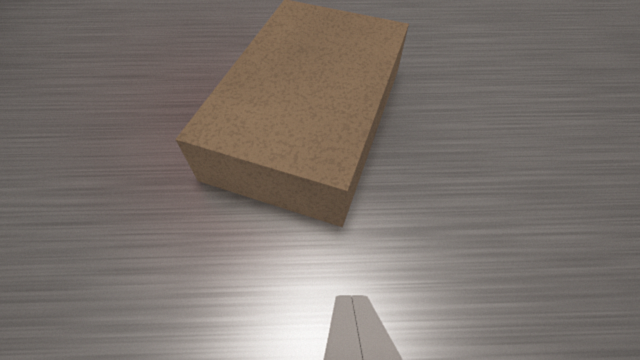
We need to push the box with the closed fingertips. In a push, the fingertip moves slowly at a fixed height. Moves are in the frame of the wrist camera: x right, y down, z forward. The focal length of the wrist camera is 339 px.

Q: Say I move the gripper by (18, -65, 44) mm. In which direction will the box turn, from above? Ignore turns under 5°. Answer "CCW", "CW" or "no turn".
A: no turn
